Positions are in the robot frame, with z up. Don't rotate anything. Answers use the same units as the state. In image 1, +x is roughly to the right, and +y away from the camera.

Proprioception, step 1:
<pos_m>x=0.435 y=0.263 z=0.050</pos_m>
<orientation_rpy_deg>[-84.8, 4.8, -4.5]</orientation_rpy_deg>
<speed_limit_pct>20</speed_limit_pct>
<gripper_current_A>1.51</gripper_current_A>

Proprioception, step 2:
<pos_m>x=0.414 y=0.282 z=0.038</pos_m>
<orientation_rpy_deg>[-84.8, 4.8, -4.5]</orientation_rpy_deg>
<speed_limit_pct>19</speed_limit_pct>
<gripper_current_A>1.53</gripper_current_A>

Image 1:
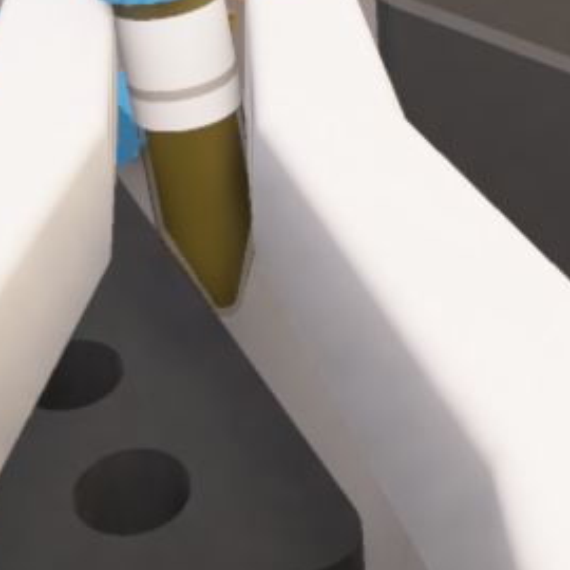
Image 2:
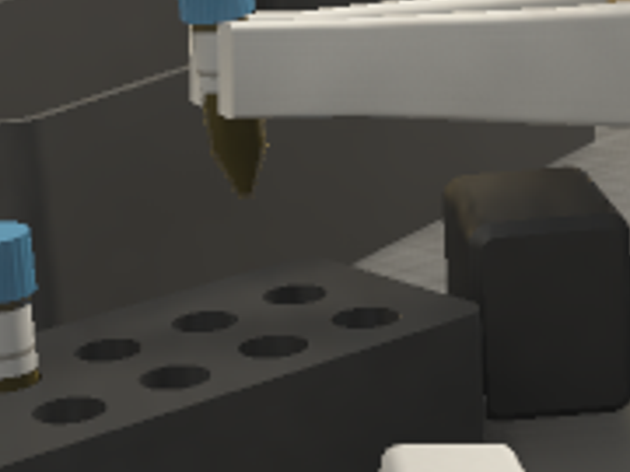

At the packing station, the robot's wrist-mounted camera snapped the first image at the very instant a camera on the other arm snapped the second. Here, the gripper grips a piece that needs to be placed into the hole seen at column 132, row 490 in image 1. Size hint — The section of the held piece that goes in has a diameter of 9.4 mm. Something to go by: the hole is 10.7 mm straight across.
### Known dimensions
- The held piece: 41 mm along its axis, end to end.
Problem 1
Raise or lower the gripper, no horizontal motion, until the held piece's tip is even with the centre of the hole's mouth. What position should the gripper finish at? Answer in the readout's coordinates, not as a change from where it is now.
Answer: x=0.414 y=0.282 z=0.023

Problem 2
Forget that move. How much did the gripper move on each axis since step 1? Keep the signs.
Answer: x=-0.021 y=0.019 z=-0.012

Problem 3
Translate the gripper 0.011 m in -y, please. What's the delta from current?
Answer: x=0.000 y=-0.011 z=0.000
